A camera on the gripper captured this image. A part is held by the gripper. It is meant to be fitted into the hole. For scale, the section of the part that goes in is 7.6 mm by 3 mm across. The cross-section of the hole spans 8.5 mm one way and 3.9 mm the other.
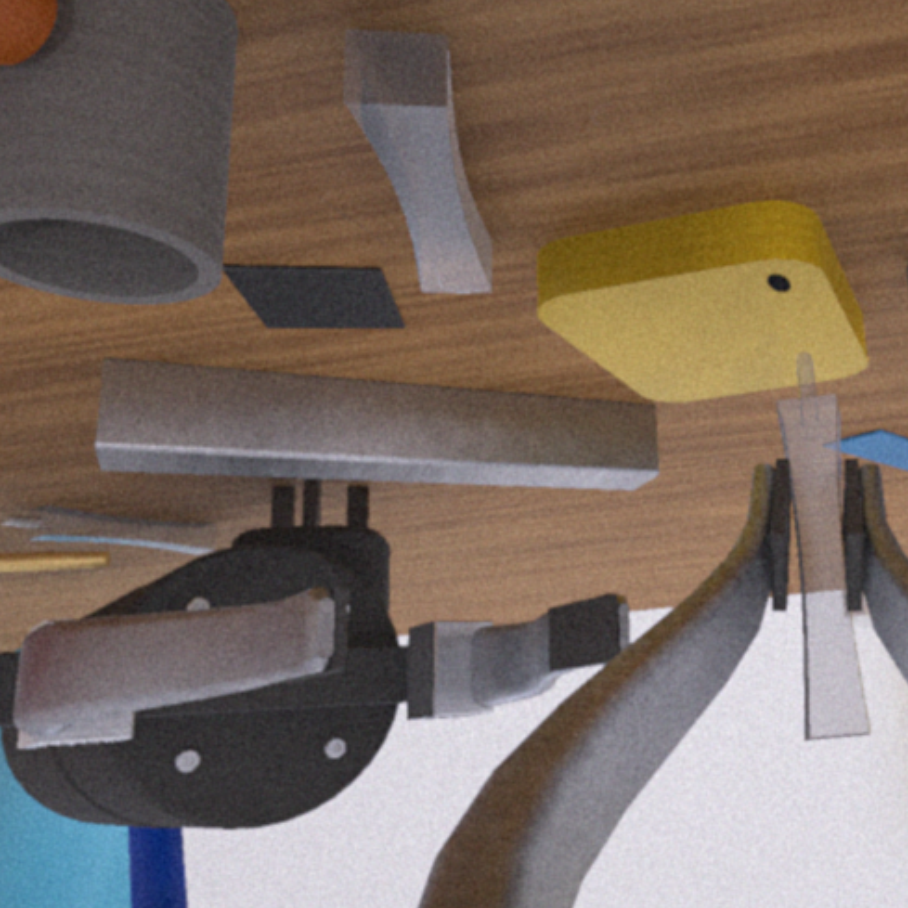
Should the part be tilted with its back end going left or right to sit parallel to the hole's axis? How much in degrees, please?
0 degrees

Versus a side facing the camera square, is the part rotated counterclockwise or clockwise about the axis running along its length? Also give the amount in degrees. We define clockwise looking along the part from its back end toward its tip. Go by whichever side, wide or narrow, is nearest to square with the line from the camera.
4 degrees counterclockwise

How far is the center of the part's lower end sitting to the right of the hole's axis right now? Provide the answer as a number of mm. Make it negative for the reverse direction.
+3.2

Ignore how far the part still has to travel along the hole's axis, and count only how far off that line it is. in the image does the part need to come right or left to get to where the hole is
left

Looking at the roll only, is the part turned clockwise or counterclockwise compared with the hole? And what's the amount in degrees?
7 degrees clockwise
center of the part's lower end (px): (804, 357)
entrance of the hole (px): (779, 283)
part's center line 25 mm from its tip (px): (817, 501)
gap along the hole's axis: 14.5 mm
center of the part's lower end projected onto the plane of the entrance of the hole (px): (797, 279)
